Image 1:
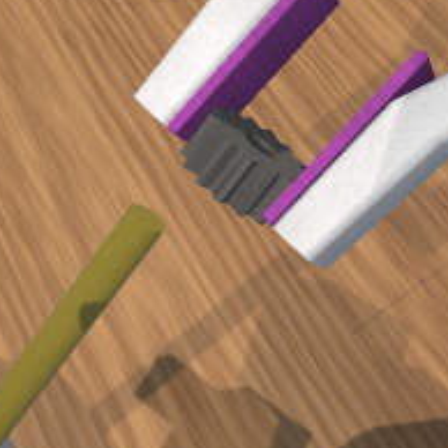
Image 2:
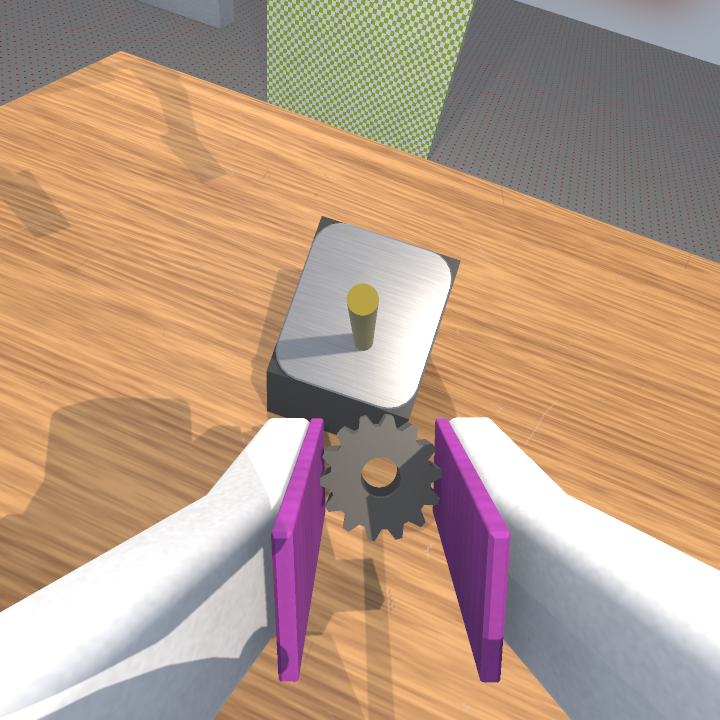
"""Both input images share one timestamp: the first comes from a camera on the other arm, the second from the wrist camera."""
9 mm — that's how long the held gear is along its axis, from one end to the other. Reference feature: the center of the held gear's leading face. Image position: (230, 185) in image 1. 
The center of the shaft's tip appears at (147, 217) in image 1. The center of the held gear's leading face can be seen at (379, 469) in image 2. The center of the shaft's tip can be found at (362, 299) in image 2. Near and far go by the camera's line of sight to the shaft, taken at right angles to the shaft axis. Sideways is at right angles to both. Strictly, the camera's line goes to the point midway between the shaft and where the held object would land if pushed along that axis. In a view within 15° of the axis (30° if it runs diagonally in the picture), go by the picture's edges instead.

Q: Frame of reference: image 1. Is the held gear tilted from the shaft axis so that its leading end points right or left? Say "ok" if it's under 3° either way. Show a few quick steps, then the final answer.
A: Leading end at (230, 185)
10 mm back along its center line: (263, 142)
If it were straight, that would be at (263, 142)
The difference has a component of 0.0 px right
At about 5.78 px/mm, that's 0.0 / 5.78 = 0.0 mm
Its tail end leans asin(0.0 / 10) = 0° that way
Answer: ok
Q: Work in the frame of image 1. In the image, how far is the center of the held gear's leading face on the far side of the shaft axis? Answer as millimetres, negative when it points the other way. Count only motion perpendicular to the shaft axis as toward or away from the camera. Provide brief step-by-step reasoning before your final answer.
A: Image 1: leading end at (230, 185), shaft at (147, 217)
Image 2: leading end at (379, 469), shaft at (362, 299)
Let g be the gap along the axis, d the offset away from image 1's camera, and s the offset to the right in image 1
s ≈ 7.5 mm
In image 1 it looks 13.4 mm out along the axis: 0.92 g + 0.4 d - 0.01 s = 13.4
In image 2 it looks -32.4 mm out along the axis: 0.22 g - 0.93 d - 0.29 s = -32.4
Solving: g = 0.5 mm, d = 32.6 mm
Answer: 32.6
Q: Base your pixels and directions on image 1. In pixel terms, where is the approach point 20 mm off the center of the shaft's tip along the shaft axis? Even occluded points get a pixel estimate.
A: (223, 116)
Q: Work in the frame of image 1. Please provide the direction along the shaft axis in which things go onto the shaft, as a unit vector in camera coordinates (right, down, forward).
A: [-0.52, 0.73, 0.43]
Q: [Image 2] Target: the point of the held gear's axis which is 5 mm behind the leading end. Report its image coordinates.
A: (379, 473)
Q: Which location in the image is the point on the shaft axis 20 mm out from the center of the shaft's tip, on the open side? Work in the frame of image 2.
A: (362, 270)
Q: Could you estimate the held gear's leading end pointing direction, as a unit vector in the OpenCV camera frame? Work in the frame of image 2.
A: [0.01, 0.09, 1.00]
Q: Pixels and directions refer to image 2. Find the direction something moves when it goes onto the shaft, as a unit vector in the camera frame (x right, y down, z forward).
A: [0.01, 0.09, 1.00]
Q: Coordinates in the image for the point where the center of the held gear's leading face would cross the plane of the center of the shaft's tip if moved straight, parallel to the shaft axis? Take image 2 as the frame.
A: (379, 468)
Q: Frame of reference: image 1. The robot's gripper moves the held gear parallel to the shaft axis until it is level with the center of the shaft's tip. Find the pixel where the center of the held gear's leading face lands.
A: (228, 187)
